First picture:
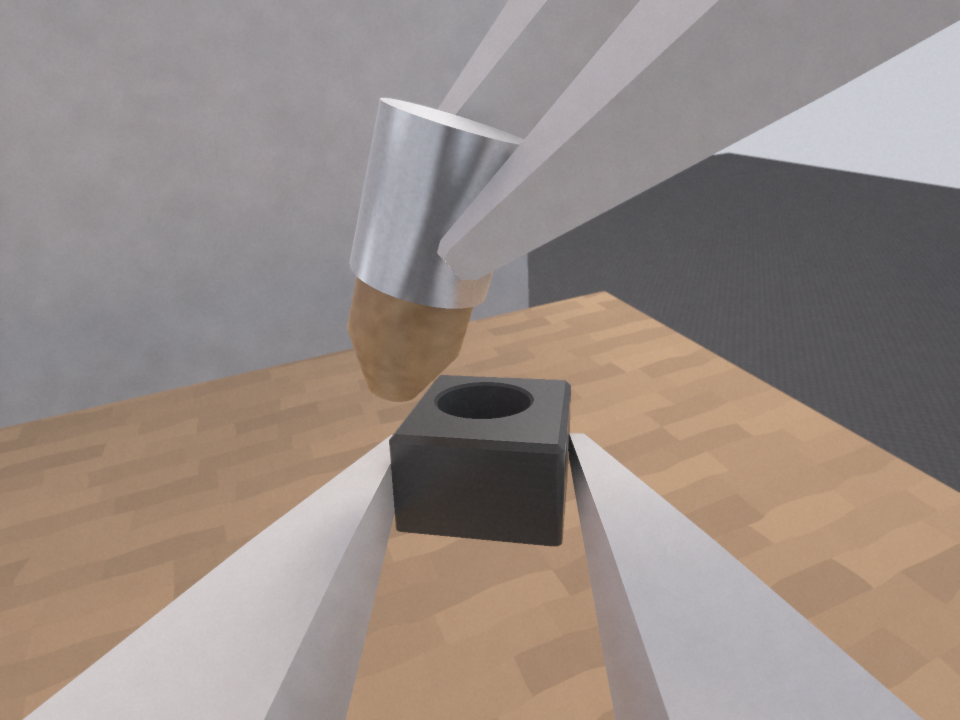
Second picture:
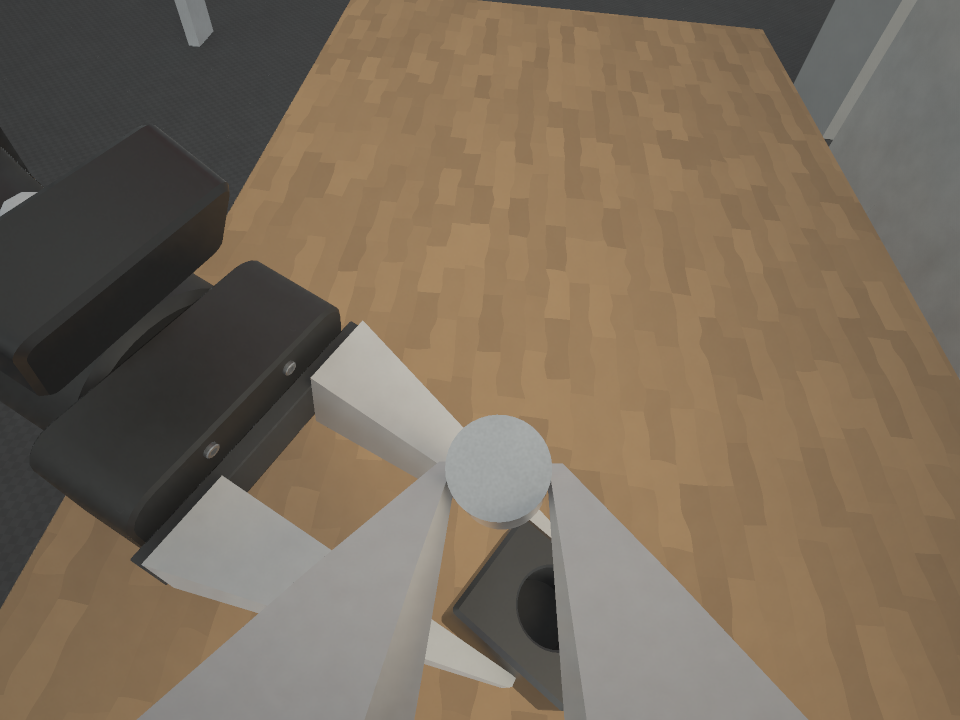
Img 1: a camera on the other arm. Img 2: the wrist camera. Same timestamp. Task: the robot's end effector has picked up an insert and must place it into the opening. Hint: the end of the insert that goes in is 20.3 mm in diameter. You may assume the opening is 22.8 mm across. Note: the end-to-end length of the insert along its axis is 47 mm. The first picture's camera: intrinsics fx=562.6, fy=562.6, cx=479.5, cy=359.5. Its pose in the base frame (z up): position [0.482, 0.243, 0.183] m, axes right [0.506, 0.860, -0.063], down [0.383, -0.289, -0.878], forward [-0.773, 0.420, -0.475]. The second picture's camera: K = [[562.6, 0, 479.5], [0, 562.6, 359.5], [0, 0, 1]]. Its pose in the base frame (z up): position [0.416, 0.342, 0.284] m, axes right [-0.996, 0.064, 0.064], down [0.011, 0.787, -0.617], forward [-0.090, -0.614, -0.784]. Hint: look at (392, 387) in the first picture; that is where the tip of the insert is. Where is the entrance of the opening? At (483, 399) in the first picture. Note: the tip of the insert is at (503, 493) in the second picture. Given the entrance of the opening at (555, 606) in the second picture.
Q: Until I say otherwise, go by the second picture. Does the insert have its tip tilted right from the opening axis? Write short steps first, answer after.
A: Tip at (503, 493)
30 mm back along its center line: (500, 478)
If it were straight, that would be at (533, 456)
The difference has a component of 31.6 px left
At about 3.9 px/mm, that's 31.6 / 3.9 = 8.1 mm
Its back end leans asin(8.1 / 30) = 16° that way, so its tip points right
Final answer: Yes

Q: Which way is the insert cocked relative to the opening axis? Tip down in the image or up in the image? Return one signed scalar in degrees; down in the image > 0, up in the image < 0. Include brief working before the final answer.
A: Tip at (503, 493)
30 mm back along its center line: (500, 478)
If it were straight, that would be at (533, 456)
The difference has a component of 22.1 px down in the image
At about 3.85 px/mm, that's 22.1 / 3.85 = 5.7 mm
Its back end leans asin(5.7 / 30) = 11° that way, so its tip points up in the image
Final answer: -11

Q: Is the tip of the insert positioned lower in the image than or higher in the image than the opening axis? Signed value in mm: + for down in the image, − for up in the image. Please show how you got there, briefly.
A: Tip at (503, 493), opening at (555, 606)
Gap along the axis ≈ 14.6 mm
Pushed straight in, it lands at (492, 507)
Its miss has a component of 96.7 px up in the image
Scale that way ≈ 3.38 px/mm
Offset = 96.7 / 3.38 = 28.6 mm
Final answer: -28.6
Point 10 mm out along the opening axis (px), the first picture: (483, 359)
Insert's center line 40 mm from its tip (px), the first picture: (445, 170)
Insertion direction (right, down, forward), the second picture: [-0.21, 0.51, 0.84]
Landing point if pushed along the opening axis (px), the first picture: (397, 458)

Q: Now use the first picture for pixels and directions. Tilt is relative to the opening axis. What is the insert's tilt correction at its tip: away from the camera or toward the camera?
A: The tip needs 10° toward the camera.

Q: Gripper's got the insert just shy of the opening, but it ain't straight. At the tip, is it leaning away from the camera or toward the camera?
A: Away

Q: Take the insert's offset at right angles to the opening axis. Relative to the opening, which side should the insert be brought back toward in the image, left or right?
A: Right

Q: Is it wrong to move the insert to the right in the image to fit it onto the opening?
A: No
